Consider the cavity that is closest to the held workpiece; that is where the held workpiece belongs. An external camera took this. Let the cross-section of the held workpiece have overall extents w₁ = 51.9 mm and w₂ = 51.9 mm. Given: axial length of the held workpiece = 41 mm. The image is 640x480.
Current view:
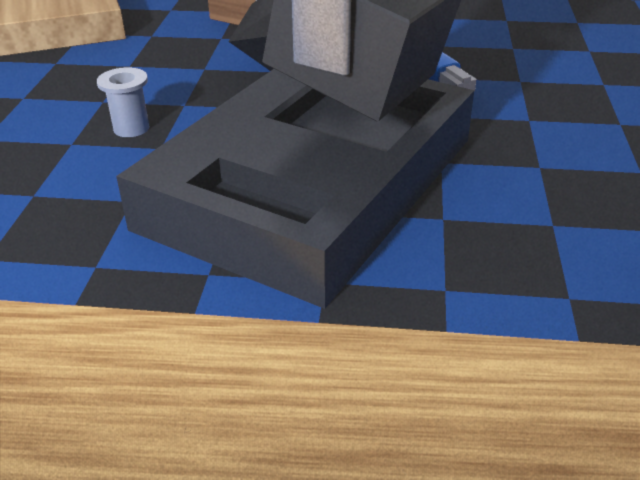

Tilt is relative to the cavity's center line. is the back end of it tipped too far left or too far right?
right
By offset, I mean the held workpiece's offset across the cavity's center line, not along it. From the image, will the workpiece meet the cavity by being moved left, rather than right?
No
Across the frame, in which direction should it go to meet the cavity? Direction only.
right
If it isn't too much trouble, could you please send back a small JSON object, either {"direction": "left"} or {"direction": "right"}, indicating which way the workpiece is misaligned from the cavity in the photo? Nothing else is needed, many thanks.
{"direction": "left"}
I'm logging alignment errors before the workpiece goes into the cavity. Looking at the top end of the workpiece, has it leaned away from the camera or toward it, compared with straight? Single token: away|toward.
toward
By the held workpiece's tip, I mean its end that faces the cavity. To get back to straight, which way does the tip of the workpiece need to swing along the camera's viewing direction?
Toward the camera
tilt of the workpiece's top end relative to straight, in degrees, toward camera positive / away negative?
+4°
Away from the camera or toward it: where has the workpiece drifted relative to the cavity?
Toward it
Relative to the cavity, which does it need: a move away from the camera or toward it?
away
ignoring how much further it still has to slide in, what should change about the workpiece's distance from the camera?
make it farther
